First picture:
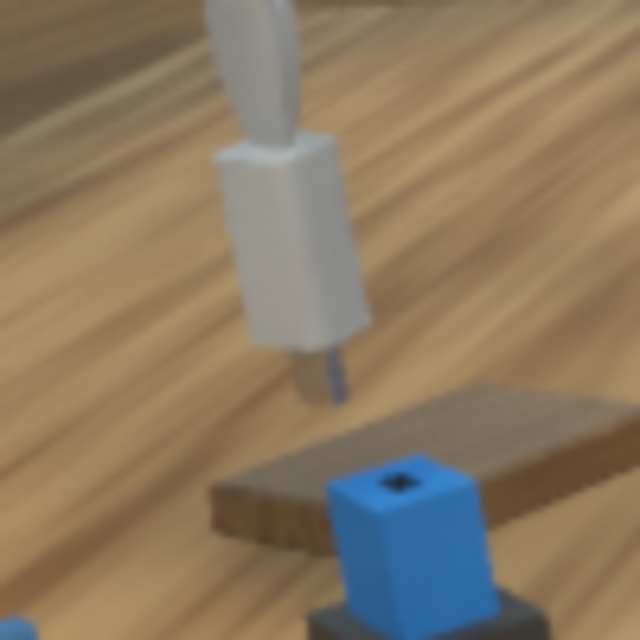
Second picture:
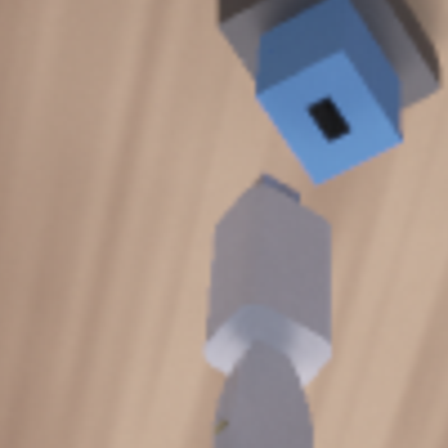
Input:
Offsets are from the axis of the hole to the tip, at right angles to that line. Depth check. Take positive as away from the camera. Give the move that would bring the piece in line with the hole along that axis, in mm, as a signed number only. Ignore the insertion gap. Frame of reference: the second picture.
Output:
-2.3

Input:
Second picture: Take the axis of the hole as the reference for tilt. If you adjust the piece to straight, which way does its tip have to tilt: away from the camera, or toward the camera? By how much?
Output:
Away from the camera, 3.1 degrees

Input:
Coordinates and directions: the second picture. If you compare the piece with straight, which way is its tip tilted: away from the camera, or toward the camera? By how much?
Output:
Toward the camera, 3.1 degrees

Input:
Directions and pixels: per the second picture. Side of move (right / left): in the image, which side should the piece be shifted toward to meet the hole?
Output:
Right

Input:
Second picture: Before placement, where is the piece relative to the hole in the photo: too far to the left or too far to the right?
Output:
It's too far to the left.

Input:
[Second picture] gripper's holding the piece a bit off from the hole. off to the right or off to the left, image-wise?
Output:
to the left

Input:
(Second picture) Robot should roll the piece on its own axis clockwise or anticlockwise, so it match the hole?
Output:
clockwise

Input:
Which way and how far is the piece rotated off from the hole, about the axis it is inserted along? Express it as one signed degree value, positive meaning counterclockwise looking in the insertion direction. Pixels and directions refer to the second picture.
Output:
+23.9°
